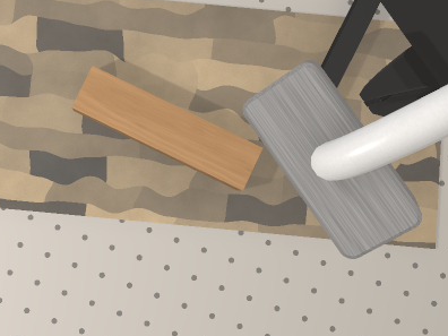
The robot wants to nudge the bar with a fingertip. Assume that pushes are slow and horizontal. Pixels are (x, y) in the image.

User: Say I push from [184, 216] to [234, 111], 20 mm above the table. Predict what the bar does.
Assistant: It slides, and turns counterclockwise by about 40° (seen from above).
